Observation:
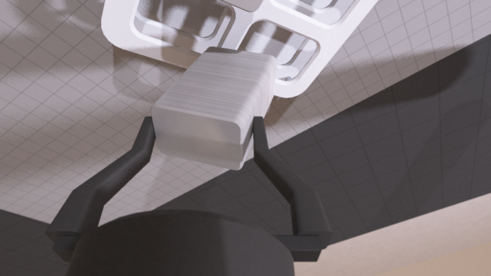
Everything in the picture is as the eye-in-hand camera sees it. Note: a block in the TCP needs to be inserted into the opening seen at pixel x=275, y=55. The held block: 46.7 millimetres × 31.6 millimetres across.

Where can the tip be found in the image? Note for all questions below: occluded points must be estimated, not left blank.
(240, 72)
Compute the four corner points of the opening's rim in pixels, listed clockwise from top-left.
(255, 17), (322, 45), (291, 85), (229, 65)
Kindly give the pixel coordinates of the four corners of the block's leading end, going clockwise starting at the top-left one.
(207, 46), (276, 56), (272, 98), (209, 87)
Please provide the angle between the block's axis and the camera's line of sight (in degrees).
32
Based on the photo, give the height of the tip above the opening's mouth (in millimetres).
15.5
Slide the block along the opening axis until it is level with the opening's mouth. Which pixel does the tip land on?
(237, 58)
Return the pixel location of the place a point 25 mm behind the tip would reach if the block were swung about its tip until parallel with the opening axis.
(246, 98)
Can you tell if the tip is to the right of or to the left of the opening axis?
Left
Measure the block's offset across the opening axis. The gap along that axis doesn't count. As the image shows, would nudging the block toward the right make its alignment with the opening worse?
No
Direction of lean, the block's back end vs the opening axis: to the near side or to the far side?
Near side
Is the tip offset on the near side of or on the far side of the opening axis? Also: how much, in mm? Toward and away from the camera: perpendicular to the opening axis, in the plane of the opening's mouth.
7.1 mm to the near side
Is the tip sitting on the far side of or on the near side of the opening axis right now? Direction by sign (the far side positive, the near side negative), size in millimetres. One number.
-7.1
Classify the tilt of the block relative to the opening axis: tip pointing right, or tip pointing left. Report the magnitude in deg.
21 degrees right
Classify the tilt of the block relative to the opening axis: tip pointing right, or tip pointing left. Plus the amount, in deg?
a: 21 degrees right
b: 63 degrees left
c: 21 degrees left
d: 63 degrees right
a
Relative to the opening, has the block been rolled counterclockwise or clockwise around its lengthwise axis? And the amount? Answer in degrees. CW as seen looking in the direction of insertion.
27 degrees counterclockwise
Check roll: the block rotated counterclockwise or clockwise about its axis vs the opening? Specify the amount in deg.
27 degrees counterclockwise
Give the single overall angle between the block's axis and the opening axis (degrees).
28
